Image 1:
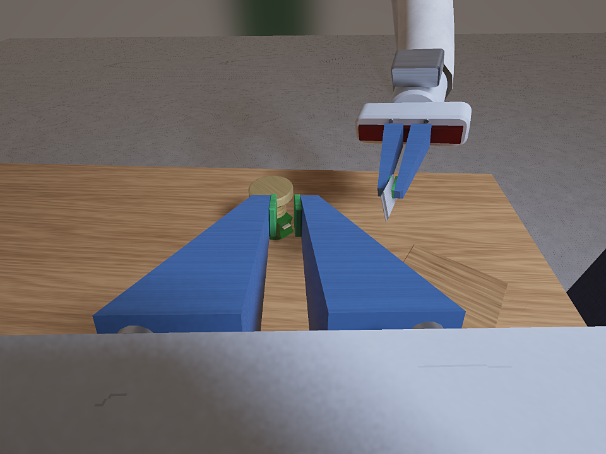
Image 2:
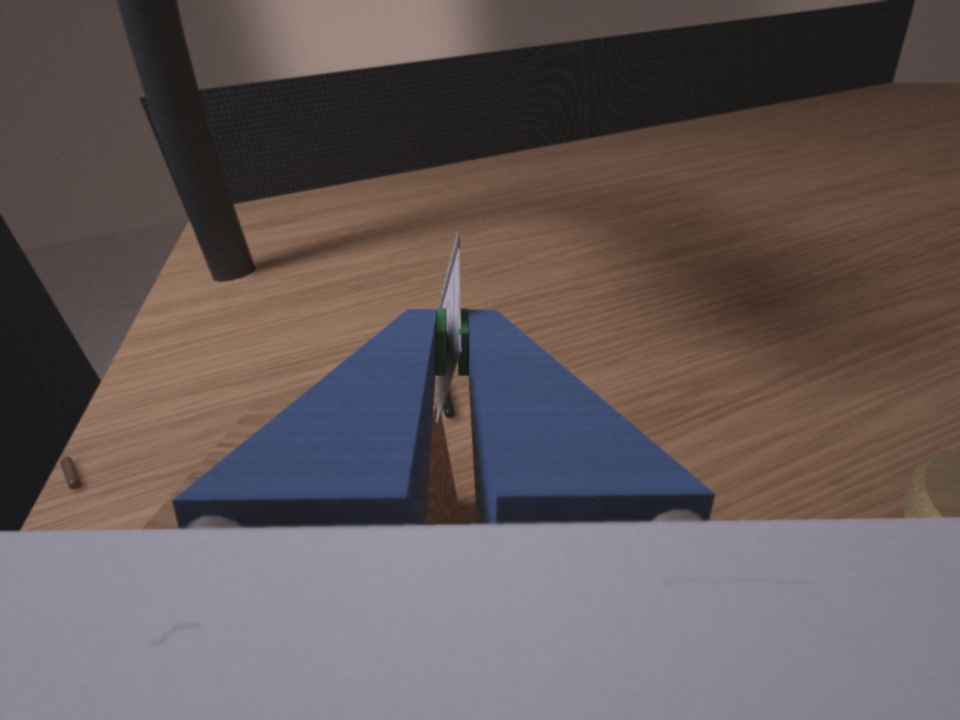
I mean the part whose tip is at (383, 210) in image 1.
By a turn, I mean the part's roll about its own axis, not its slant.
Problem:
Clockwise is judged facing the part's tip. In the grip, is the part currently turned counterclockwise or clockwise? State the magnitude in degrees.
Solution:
counterclockwise, 13°
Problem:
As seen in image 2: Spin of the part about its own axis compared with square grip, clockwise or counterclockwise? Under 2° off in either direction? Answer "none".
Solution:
clockwise
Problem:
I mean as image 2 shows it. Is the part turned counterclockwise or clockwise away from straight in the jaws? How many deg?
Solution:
clockwise, 13°
